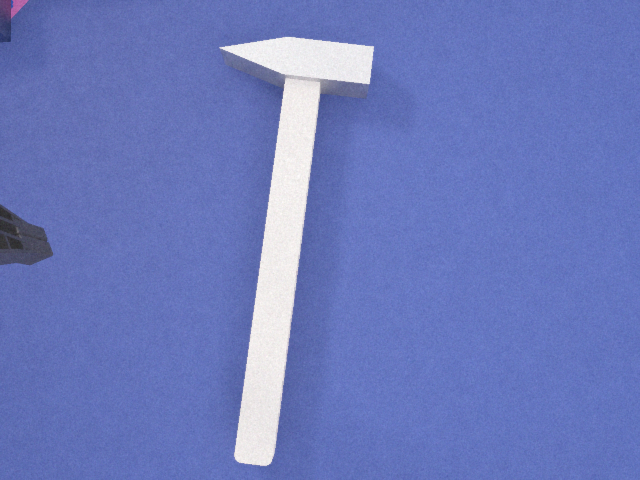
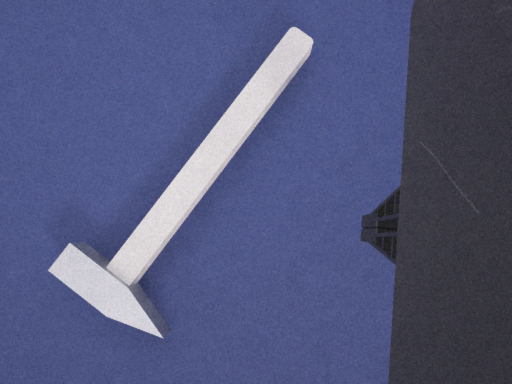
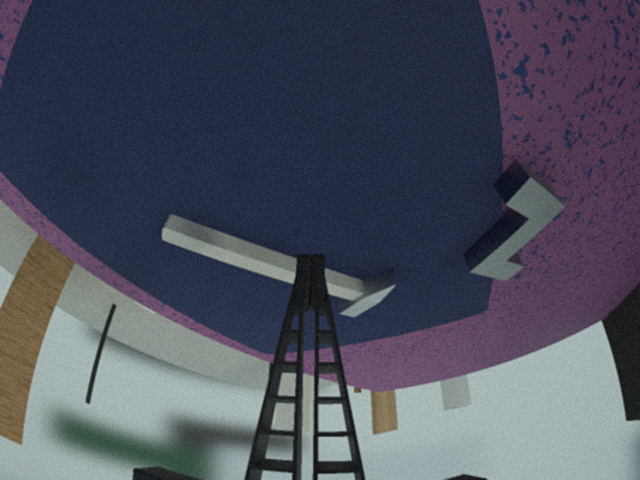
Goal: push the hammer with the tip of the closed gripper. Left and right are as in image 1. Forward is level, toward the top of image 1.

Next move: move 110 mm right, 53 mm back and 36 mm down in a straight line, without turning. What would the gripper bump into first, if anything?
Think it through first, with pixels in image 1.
Path of the gripper's tip: [36, 246] to [292, 363]
Height above the table: 70 mm to 34 mm
Nothing is in the way.
Answer: Nothing
